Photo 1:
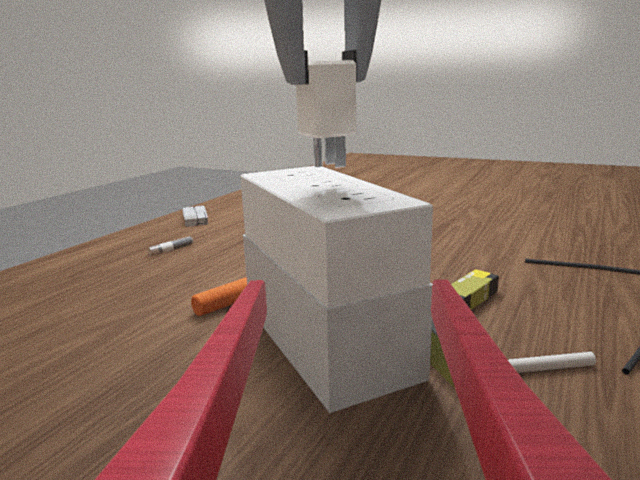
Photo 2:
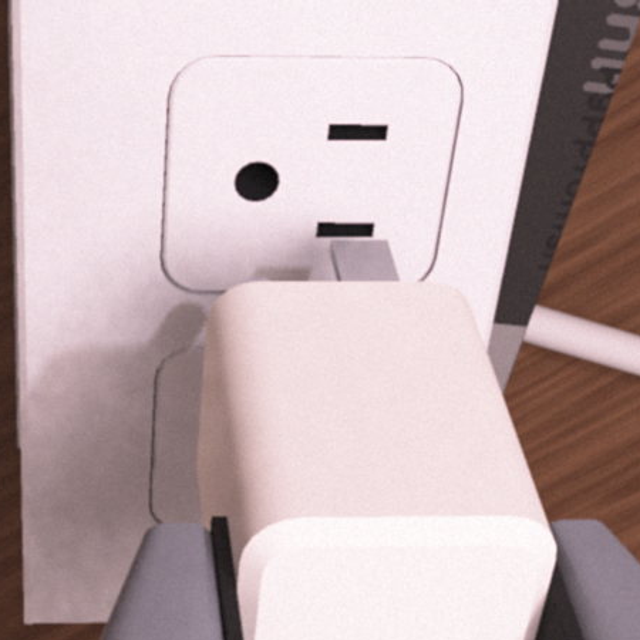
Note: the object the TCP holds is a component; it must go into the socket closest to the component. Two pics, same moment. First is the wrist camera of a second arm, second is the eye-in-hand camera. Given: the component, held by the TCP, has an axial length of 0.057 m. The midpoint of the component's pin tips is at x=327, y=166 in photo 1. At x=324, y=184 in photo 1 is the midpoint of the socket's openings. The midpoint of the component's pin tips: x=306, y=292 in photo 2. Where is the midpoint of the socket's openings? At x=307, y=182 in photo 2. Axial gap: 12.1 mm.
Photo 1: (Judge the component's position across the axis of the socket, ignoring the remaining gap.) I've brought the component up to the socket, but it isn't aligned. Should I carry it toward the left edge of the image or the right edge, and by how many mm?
The left edge, 2 mm
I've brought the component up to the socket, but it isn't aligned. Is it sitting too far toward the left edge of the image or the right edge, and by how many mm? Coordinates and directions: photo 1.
The right edge, 2 mm
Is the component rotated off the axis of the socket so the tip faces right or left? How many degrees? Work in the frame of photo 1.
0°
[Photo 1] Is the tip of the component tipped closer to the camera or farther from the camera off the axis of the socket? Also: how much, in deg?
0°
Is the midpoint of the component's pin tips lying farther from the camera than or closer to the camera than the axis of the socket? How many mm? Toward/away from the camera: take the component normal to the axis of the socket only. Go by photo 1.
Closer, 7 mm
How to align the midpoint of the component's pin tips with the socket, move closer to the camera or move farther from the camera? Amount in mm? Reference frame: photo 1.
Farther, 7 mm
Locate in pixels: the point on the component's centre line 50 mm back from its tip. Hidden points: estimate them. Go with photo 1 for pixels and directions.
x=325, y=75
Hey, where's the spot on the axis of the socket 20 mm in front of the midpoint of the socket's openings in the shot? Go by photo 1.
x=323, y=150
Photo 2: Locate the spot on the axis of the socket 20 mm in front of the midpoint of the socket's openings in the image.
x=330, y=276
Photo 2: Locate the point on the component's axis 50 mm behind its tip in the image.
x=375, y=598
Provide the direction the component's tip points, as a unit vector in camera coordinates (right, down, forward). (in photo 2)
[-0.05, -0.65, 0.76]
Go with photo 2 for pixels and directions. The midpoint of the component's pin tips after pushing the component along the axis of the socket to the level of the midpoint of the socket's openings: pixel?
x=293, y=235
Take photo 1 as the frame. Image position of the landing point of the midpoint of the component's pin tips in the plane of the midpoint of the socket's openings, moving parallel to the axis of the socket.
x=328, y=186
